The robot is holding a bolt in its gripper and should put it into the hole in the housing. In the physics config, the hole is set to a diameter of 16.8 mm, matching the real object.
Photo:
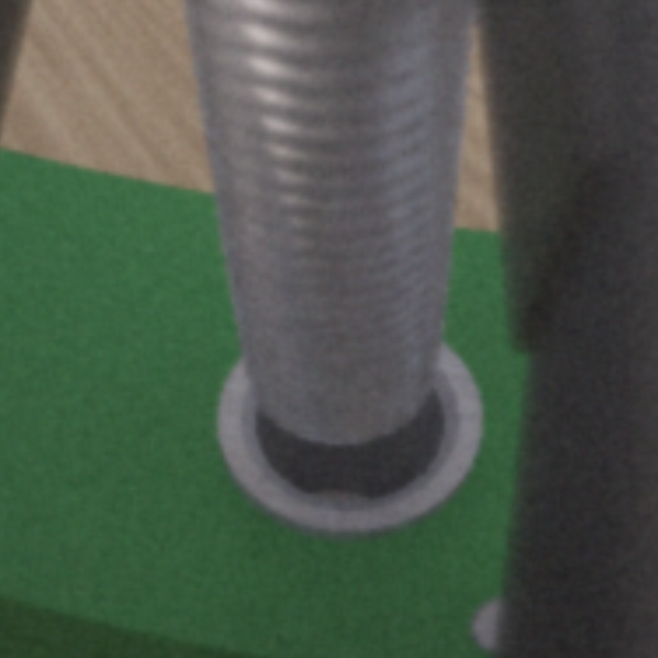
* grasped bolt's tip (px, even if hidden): (342, 368)
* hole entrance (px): (350, 417)
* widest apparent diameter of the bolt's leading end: 174 px
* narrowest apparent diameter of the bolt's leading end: 142 px
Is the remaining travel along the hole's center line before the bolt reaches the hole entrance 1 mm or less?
no
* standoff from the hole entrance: 9 mm
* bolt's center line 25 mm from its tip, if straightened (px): (353, 240)
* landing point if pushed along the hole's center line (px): (339, 402)
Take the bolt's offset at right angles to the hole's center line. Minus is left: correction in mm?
1 mm
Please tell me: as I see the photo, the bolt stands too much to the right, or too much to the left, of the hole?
Too much to the left
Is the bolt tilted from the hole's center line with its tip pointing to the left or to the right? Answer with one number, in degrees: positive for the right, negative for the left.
2.6
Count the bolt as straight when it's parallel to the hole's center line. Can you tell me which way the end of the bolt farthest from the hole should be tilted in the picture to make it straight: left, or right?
Right
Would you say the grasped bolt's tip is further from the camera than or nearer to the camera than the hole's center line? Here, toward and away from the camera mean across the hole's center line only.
further
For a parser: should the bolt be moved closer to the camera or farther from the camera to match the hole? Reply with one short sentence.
It should be moved closer to the camera.
